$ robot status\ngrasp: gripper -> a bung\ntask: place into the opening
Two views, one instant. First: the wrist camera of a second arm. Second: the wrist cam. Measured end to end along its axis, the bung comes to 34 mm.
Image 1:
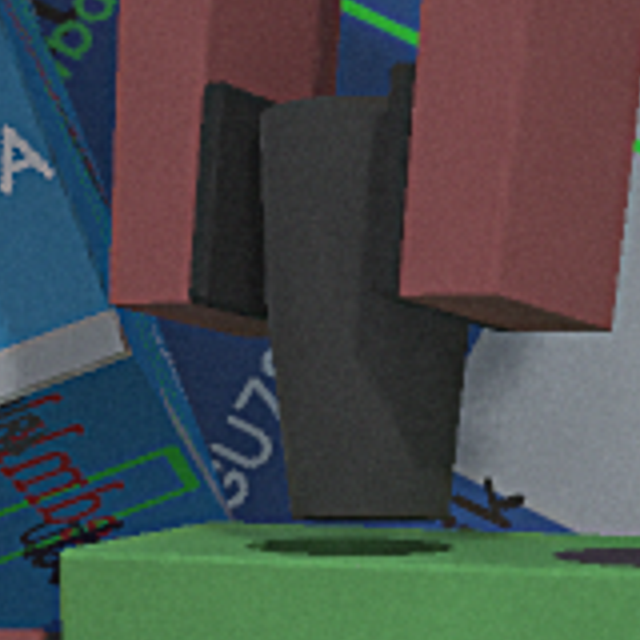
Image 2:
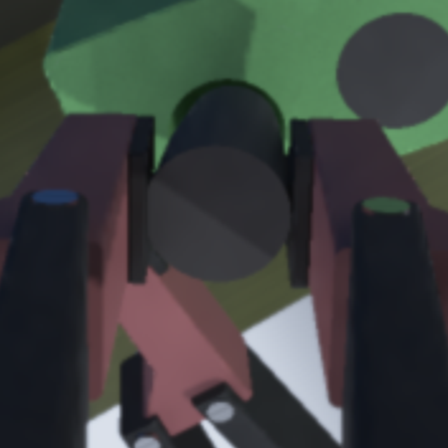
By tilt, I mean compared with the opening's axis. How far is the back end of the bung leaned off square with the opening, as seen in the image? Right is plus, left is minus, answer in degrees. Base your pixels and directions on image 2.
-4.2°
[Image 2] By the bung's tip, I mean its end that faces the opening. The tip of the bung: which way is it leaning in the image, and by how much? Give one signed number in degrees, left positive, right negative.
-4.2°
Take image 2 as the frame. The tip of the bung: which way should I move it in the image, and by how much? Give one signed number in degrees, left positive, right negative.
4.2°
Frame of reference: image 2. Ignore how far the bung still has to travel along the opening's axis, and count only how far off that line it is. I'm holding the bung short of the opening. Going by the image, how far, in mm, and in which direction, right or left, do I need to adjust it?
1 mm, left
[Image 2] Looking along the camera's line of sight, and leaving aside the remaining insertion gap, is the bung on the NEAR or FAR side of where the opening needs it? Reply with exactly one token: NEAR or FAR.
NEAR
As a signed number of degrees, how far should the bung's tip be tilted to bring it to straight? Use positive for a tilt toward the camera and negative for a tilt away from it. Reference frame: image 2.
+5.1°
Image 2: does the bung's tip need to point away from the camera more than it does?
no
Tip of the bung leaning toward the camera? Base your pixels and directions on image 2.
No
